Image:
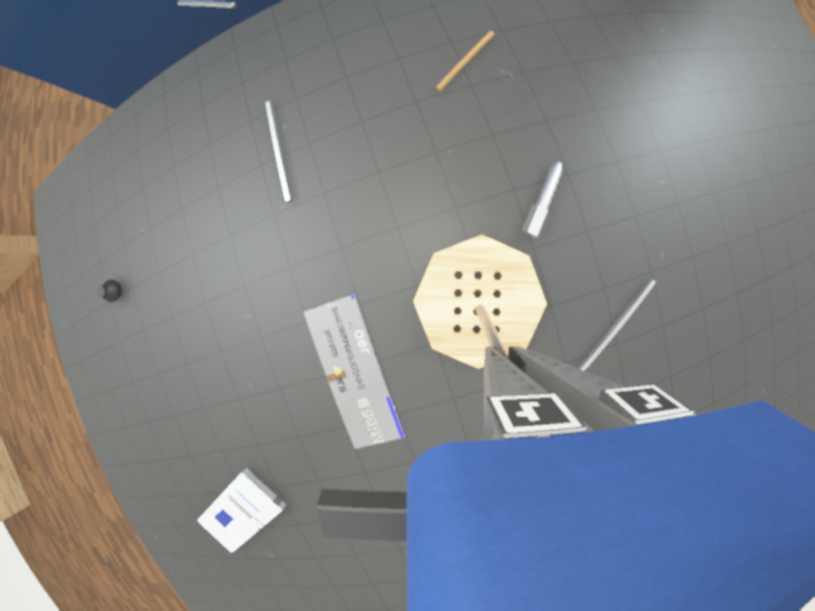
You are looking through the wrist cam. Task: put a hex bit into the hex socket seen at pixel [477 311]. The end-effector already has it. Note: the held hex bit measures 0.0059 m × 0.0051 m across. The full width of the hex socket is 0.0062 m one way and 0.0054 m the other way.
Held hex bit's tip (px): [480, 308]
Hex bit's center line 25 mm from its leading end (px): [487, 324]
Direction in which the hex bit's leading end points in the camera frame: [0.03, -0.32, 0.95]

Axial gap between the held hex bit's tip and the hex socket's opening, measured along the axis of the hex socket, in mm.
Hard to tell from nearly end-on: probably 7 to 32 mm. A side view would help.
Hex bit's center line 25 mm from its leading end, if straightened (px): [483, 313]
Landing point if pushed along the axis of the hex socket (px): [477, 304]

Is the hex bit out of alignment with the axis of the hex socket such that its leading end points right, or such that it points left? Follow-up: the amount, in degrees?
5 degrees left

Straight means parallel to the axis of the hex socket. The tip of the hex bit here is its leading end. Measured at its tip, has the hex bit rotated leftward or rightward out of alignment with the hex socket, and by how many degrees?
Leftward, 5°

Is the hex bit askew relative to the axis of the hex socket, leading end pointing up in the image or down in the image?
Up

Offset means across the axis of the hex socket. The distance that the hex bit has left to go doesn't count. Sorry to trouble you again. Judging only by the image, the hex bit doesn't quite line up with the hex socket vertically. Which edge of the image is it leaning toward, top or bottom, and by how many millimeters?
Top, 5 mm

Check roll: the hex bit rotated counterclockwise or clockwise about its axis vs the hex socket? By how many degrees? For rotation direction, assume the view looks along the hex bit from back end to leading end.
Unclear from this view: somewhere between 2 degrees clockwise and 32 degrees counterclockwise. A closer look or another angle would help.
